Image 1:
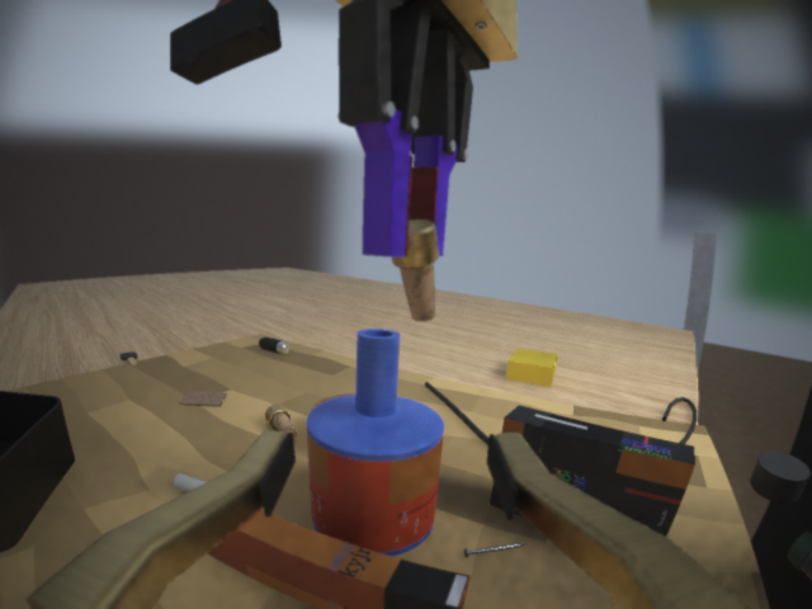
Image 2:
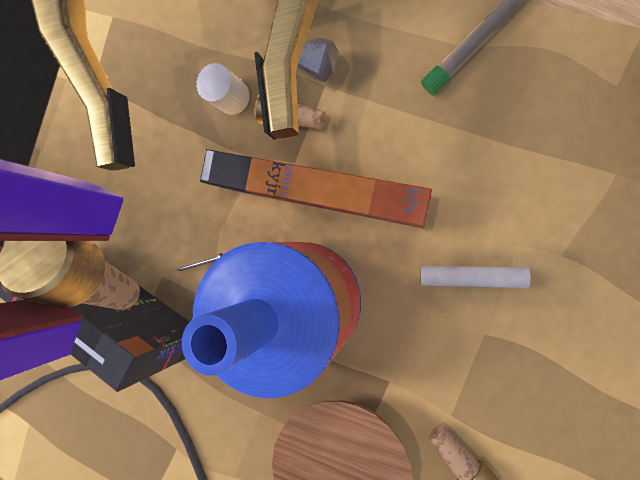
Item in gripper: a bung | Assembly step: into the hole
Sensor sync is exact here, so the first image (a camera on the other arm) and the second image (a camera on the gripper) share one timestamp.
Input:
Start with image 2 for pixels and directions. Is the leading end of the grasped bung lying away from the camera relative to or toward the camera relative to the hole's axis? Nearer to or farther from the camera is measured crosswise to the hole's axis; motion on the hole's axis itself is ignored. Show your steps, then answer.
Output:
Image 2: tip at (124, 293), hole at (208, 344)
Image 1: tip at (423, 315), hole at (378, 333)
Let g be the gap along the axis, d the offset away from image 2's camera, and s the offset downward in image 2
s ≈ -22.7 mm
In image 2 it looks 16.5 mm out along the axis: 0.54 g + 0.83 d + 0.13 s = 16.5
In image 1 it looks 7.8 mm out along the axis: 0.97 g + 0.03 d + 0.23 s = 7.8
Solving: g = 13.0 mm, d = 15.0 mm
So: Away
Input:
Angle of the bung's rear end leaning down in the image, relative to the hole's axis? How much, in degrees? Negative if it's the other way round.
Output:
-16
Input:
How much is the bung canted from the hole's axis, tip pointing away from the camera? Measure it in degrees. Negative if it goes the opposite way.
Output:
+15
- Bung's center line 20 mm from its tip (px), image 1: (417, 269)
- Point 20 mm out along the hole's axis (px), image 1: (380, 289)
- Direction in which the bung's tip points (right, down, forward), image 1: [0.14, 0.88, 0.46]
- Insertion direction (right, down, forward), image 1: [-0.06, 0.99, 0.16]
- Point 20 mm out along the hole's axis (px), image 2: (170, 362)
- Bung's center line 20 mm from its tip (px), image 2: (82, 277)
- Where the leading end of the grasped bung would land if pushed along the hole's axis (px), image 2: (152, 289)
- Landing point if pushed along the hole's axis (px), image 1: (421, 347)
